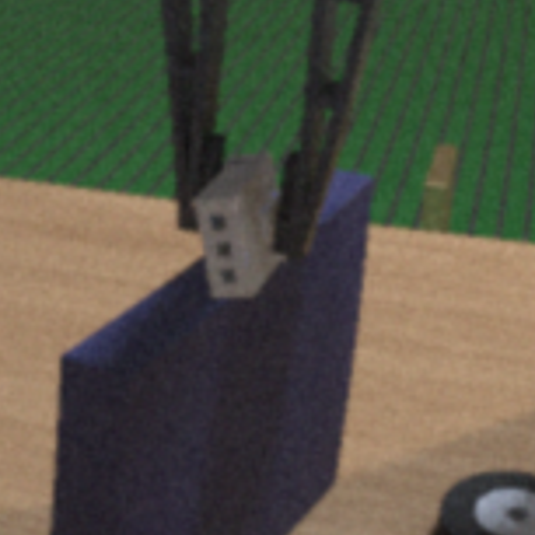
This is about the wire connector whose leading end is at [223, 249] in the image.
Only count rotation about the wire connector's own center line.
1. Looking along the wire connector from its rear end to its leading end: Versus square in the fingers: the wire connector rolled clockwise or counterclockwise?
Clockwise
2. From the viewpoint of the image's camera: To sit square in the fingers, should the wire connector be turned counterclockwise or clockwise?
Clockwise
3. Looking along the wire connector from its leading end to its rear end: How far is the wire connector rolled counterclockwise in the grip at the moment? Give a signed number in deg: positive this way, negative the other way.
+19
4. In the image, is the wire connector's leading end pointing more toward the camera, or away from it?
Toward
